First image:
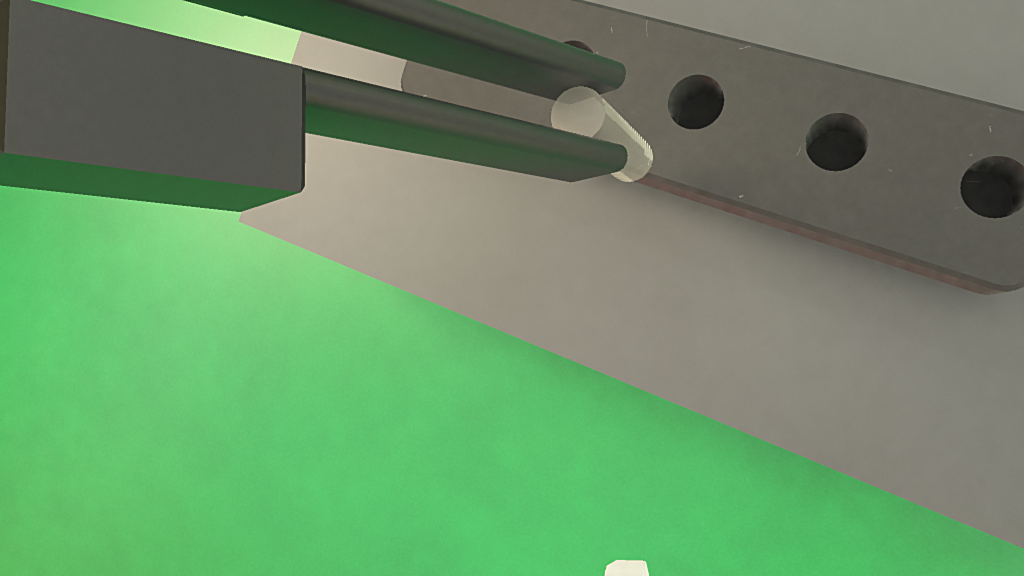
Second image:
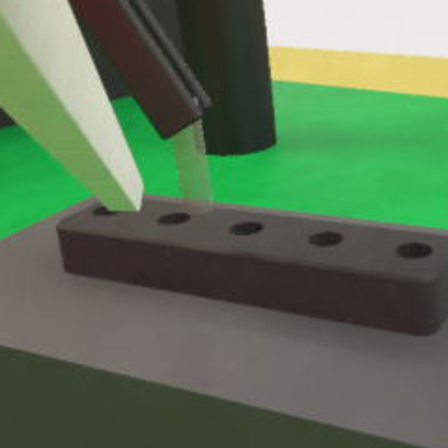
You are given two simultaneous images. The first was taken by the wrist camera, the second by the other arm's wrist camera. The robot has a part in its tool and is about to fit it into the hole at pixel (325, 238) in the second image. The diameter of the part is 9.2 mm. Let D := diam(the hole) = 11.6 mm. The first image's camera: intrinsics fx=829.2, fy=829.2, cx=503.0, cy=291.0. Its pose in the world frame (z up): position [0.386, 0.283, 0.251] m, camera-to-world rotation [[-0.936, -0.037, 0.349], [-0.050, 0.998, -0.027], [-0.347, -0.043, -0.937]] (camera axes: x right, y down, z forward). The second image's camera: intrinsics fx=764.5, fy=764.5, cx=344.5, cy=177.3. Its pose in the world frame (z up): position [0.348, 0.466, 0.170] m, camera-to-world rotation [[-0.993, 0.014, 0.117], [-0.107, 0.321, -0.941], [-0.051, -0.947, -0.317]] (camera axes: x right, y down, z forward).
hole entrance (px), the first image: [836, 142]
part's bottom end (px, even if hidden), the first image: [631, 160]
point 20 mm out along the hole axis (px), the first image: [839, 117]
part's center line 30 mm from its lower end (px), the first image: [586, 121]
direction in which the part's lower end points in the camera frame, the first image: [0.39, 0.07, 0.92]
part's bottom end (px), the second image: [199, 210]
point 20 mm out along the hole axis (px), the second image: [322, 178]
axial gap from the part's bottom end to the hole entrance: 12 mm
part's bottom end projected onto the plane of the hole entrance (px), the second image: [203, 246]
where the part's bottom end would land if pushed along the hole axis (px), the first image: [642, 170]
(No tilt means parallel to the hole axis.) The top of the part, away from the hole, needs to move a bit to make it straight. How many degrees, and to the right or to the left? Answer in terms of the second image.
2° to the right
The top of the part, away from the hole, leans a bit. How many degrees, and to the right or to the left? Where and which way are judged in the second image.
2° to the left
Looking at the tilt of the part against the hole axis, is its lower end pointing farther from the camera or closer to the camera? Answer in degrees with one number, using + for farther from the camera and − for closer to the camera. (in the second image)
-2
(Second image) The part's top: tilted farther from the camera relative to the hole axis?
yes
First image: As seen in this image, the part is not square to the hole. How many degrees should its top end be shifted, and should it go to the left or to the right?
3 degrees, to the right
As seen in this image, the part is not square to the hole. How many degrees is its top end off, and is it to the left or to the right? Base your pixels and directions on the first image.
3 degrees, to the left
